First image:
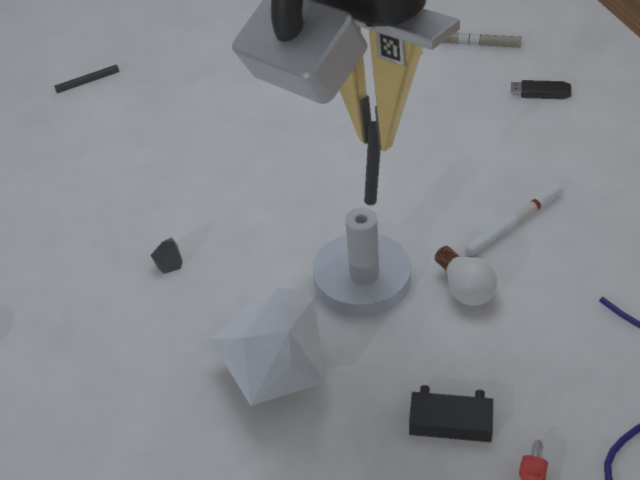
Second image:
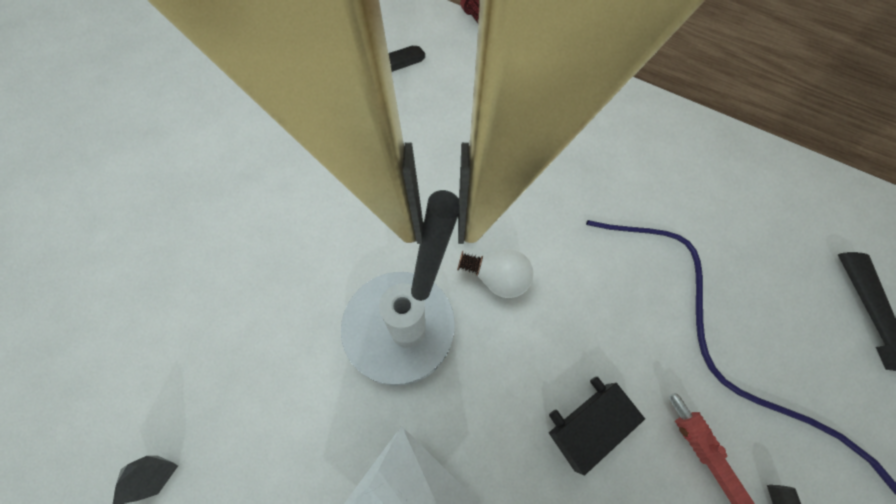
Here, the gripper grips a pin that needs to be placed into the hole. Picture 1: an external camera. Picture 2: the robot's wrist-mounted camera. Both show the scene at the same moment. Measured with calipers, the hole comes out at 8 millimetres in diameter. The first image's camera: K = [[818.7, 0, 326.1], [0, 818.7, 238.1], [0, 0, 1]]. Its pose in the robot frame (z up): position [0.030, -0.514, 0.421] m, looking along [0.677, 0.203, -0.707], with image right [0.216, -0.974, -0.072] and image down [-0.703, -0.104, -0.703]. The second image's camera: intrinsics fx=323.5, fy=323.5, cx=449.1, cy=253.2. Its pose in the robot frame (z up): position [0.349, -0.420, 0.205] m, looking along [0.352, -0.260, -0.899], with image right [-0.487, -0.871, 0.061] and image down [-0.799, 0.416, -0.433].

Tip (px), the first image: (370, 200)
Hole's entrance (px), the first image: (361, 218)
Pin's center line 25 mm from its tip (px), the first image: (372, 171)
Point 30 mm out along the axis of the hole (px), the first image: (359, 182)
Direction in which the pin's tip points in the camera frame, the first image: [-0.01, 0.65, 0.76]
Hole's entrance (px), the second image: (402, 304)
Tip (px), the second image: (420, 291)
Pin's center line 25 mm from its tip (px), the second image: (427, 266)
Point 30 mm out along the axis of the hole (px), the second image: (396, 280)
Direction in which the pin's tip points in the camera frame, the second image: [-0.17, 0.43, 0.89]
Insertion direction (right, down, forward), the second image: [-0.06, 0.43, 0.90]
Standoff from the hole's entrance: 20 mm
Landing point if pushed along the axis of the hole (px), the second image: (421, 306)
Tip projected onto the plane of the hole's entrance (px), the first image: (371, 224)
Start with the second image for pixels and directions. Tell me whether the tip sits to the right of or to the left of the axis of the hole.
Right
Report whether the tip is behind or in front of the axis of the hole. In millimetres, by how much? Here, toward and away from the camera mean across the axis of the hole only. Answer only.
2 mm in front
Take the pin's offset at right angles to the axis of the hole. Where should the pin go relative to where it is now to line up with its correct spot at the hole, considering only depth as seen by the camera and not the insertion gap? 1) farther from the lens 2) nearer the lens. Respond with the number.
1
